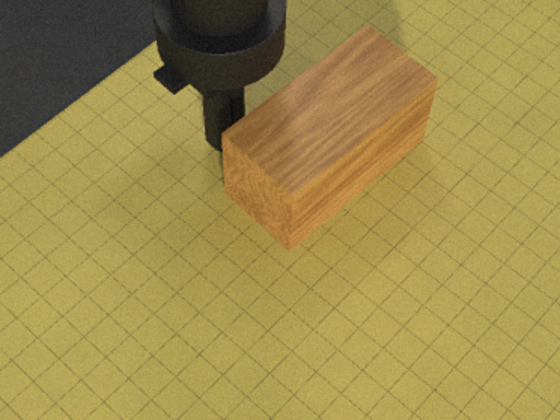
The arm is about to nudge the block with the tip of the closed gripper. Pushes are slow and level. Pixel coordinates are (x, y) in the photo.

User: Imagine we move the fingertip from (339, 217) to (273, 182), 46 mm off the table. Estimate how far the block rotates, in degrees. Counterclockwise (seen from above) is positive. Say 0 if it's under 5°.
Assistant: -23

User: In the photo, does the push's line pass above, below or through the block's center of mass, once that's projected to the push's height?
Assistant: Below it

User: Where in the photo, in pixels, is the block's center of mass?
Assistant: (329, 136)

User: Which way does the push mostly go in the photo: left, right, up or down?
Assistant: left
